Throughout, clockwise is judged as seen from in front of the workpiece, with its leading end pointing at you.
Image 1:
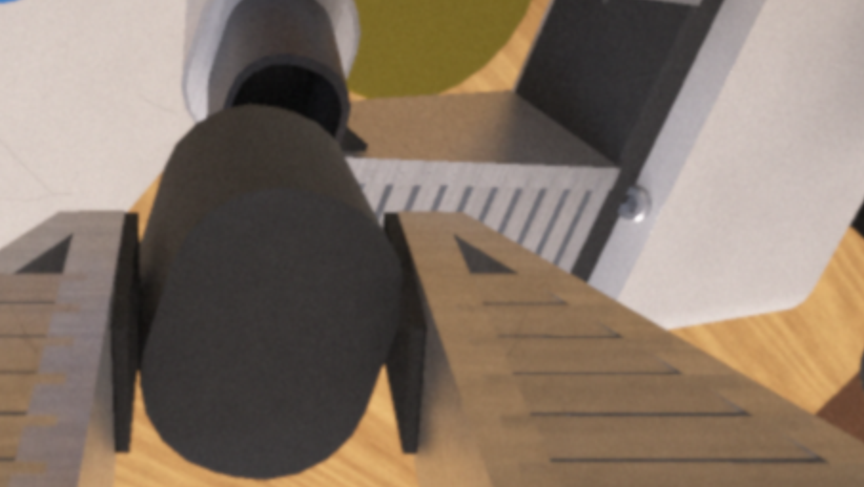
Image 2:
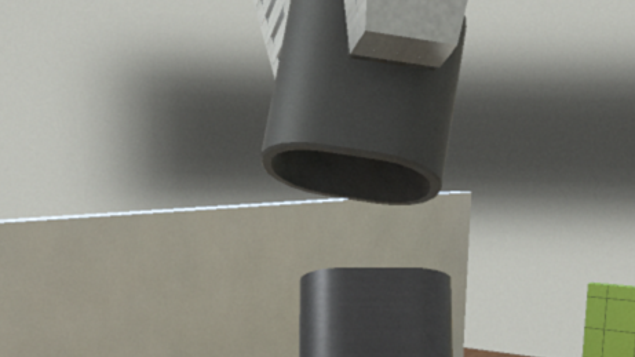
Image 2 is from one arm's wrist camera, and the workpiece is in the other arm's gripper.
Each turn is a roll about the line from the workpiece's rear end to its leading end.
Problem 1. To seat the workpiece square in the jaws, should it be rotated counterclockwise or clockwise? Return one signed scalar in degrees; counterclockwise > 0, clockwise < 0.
-17
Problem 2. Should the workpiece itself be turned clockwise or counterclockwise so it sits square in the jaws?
clockwise
